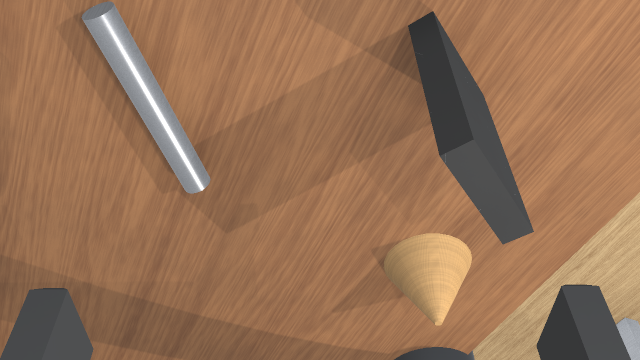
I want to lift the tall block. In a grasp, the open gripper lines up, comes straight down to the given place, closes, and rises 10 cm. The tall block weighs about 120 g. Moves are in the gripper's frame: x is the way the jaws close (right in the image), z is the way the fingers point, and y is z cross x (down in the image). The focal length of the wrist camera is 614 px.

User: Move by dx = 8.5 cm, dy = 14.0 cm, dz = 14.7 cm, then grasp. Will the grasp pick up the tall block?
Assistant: No

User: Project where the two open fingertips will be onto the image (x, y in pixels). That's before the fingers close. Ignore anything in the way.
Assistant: [386, 240] and [560, 239]

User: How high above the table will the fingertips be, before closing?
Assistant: 10.3 cm

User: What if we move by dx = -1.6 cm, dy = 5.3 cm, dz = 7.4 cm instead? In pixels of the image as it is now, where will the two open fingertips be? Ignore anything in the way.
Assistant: [134, 230] and [401, 228]

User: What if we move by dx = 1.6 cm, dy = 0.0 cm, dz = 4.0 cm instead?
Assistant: [190, 180] and [562, 178]

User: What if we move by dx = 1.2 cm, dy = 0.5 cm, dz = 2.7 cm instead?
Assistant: [170, 230] and [557, 228]
